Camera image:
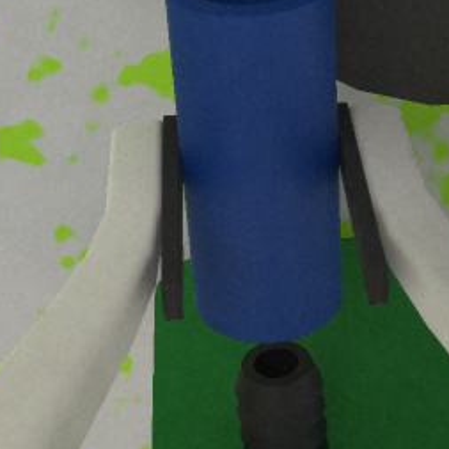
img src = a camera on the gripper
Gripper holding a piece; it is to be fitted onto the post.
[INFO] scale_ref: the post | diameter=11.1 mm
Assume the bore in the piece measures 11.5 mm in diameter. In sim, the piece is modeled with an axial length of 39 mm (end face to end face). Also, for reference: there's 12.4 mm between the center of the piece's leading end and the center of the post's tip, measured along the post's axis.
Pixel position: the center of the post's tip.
[276, 363]
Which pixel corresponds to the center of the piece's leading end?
[268, 297]
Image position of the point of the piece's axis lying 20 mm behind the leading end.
[259, 148]
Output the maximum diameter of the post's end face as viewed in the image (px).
70
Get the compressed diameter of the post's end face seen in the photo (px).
46
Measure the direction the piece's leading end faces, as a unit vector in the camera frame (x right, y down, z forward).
[0.06, 0.86, 0.50]
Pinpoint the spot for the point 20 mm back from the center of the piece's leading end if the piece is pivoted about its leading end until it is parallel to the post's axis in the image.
[252, 149]
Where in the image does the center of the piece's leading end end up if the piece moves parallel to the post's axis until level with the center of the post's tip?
[277, 380]
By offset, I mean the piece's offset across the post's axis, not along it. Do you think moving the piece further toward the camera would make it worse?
Yes
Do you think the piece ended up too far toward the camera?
Yes
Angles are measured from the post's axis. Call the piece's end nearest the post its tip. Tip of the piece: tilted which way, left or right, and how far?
2° to the left
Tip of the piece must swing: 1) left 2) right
2
